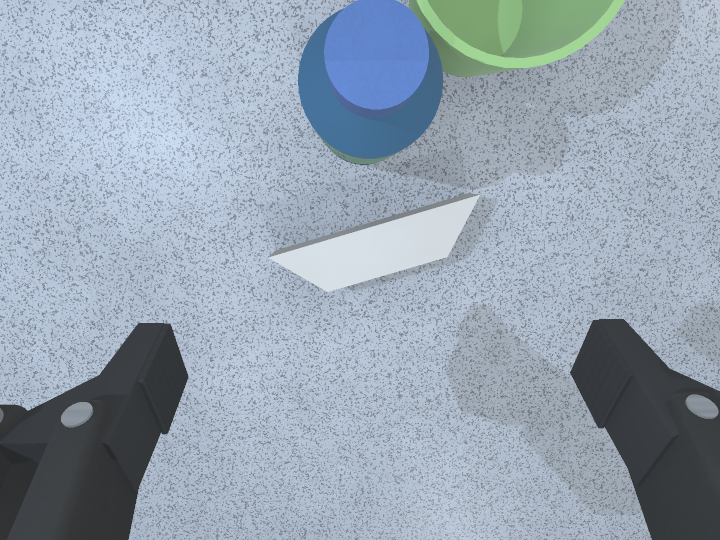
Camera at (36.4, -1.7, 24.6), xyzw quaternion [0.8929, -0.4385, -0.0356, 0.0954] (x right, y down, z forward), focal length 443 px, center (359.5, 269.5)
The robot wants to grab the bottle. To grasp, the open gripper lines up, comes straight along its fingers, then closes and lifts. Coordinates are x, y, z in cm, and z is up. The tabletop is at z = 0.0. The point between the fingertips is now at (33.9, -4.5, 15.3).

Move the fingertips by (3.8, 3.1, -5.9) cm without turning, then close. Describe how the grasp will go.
It slips out as the fingers close.

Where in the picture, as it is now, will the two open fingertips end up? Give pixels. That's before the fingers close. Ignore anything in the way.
(233, 143) and (503, 142)

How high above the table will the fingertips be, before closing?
9.3 cm
